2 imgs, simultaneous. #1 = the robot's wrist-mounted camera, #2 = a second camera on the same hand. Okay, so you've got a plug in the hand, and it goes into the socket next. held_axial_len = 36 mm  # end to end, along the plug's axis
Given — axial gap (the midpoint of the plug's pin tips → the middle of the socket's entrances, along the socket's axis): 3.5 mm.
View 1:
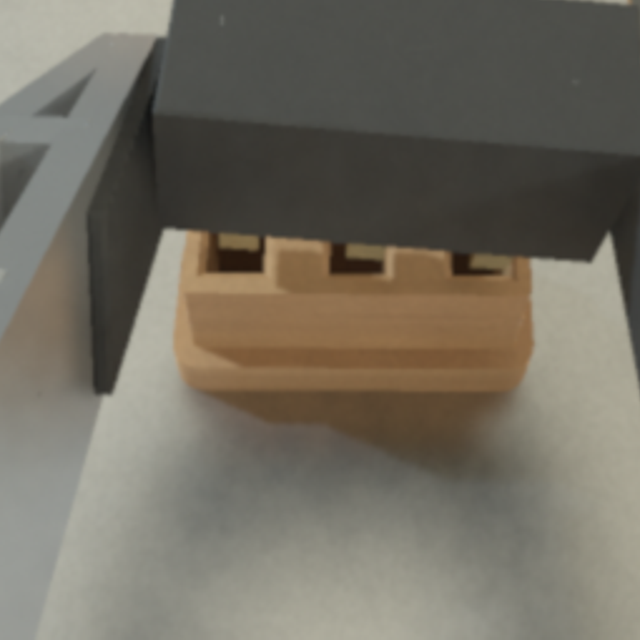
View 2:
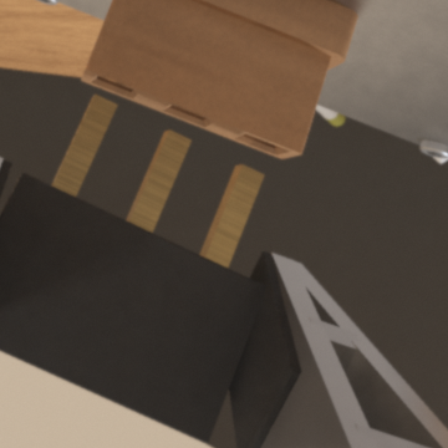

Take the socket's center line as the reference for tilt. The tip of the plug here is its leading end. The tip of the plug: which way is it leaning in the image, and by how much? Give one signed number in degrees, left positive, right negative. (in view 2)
-4°
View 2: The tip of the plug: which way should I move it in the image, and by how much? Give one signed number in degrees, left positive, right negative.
4°
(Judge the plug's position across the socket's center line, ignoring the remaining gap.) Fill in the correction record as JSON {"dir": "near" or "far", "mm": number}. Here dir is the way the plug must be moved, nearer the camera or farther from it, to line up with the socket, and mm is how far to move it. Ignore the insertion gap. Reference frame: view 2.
{"dir": "far", "mm": 1.2}
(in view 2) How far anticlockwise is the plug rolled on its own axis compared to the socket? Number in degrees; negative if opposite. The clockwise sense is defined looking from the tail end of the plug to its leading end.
-2
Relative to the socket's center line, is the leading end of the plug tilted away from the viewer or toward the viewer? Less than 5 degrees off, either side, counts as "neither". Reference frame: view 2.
neither
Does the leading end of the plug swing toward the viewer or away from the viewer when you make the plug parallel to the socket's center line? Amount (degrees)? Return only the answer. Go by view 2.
1 degree toward
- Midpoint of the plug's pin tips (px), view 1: (365, 239)
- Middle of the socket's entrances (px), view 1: (358, 242)
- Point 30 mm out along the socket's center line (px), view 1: (367, 99)
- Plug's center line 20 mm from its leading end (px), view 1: (387, 147)
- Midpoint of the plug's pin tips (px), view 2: (177, 135)
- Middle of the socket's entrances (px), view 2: (188, 116)
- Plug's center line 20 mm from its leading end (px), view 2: (122, 264)
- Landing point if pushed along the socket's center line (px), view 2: (185, 113)
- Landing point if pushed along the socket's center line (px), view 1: (364, 253)
